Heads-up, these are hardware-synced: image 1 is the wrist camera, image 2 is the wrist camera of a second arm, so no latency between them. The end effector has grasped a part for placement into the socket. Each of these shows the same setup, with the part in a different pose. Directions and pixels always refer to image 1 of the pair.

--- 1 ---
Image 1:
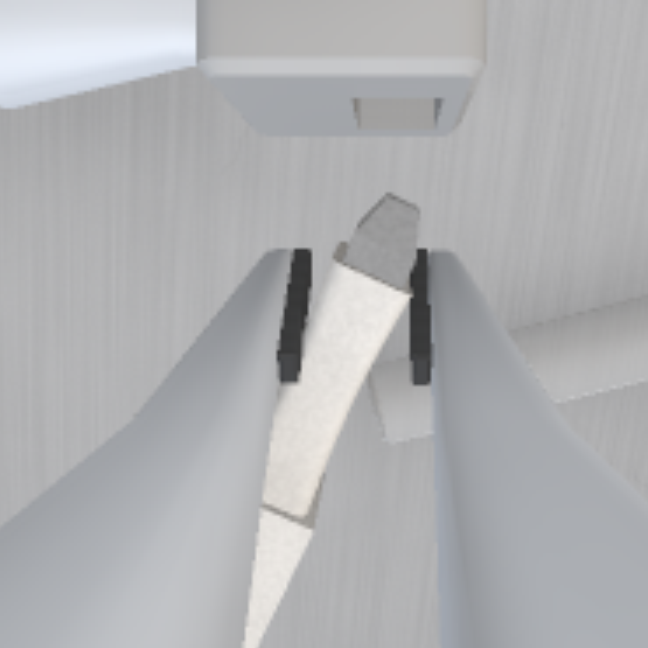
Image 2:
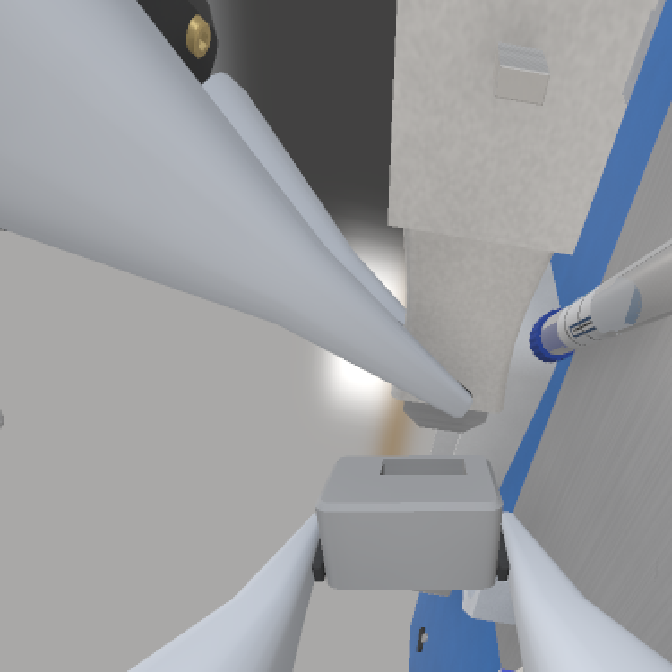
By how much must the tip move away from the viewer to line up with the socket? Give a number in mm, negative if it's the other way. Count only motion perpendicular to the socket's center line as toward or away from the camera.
-4
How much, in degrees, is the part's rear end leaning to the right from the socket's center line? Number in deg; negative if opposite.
-24.7
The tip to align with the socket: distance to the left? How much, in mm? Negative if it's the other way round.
+1
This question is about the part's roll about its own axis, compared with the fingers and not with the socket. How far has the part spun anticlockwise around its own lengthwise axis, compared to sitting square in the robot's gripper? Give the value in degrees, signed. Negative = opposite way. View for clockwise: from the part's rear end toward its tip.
-0.5
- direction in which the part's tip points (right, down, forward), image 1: [0.42, -0.89, -0.19]
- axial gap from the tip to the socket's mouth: 10 mm

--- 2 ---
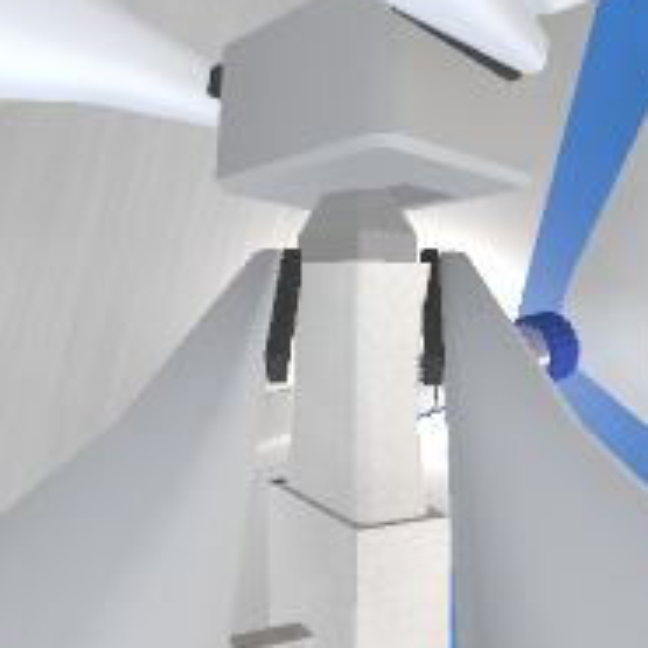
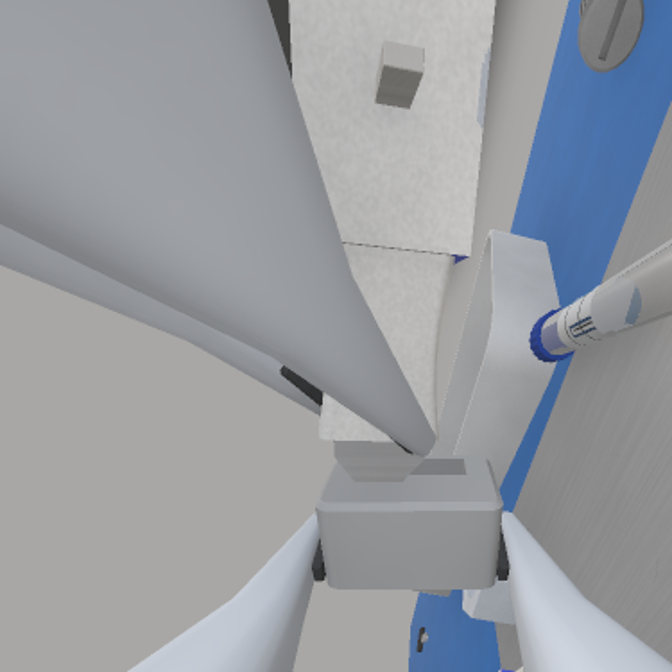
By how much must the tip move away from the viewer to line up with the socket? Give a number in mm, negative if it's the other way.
+15
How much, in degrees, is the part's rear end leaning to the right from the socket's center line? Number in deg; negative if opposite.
+2.3
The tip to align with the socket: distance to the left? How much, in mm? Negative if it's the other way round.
-4
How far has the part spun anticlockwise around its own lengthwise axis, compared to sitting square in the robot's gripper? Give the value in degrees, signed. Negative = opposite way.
-30.2
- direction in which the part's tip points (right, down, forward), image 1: [0.01, -1.00, -0.06]
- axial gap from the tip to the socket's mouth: 3 mm

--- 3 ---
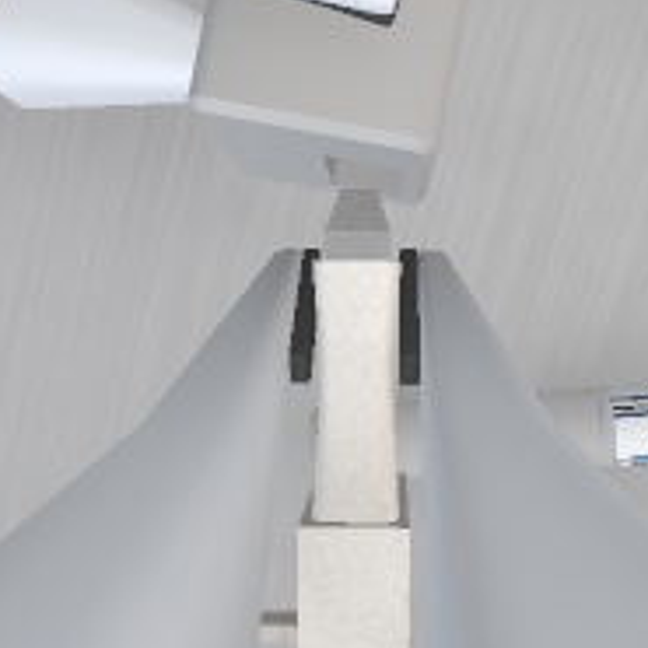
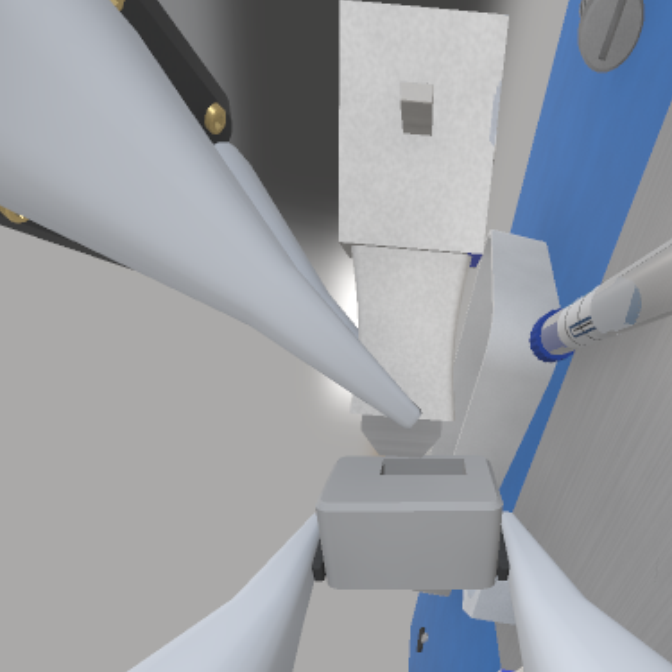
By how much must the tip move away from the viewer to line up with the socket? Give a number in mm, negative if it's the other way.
+5
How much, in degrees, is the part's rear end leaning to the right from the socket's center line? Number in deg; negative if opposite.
+10.7
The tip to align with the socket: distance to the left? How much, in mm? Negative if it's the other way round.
0
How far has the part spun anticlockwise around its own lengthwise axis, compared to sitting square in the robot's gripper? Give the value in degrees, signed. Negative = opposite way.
0.0
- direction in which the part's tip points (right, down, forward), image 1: [0.01, -1.00, -0.06]
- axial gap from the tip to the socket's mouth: 3 mm
